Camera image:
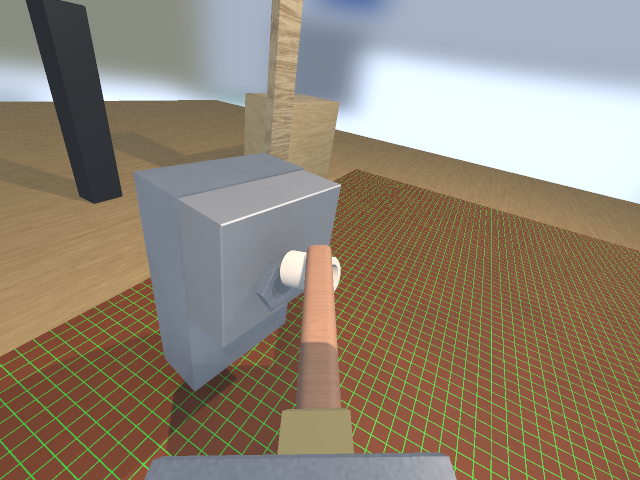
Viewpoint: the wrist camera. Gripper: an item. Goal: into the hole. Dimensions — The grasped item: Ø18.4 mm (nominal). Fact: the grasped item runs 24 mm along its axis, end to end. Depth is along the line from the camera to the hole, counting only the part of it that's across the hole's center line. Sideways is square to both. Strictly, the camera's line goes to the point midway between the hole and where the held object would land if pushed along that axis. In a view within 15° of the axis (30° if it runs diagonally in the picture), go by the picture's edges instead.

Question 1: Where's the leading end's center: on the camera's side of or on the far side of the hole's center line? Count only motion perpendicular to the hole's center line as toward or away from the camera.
camera's side
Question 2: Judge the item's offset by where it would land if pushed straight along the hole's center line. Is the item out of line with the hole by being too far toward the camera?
Yes
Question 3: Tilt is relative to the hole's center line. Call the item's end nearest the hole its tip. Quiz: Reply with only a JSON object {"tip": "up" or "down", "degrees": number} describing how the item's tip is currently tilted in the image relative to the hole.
{"tip": "down", "degrees": 16}
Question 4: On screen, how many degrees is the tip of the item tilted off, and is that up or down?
16°, down
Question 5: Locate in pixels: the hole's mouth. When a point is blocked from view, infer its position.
(284, 283)
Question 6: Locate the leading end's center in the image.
(291, 268)
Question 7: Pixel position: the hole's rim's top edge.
(293, 268)
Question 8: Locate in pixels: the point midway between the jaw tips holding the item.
(320, 275)
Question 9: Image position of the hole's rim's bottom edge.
(274, 297)
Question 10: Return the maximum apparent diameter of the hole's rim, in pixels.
35 px
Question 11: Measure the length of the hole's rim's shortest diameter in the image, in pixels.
17 px
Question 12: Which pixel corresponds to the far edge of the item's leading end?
(299, 273)
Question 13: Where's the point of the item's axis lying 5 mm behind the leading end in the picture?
(299, 269)
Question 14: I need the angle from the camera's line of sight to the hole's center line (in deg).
60°
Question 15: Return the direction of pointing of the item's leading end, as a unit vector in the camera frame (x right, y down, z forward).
[-0.86, -0.12, 0.49]
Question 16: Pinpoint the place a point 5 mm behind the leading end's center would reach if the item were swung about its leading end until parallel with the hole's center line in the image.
(298, 272)
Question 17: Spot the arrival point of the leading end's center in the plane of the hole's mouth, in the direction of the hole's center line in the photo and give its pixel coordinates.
(282, 262)
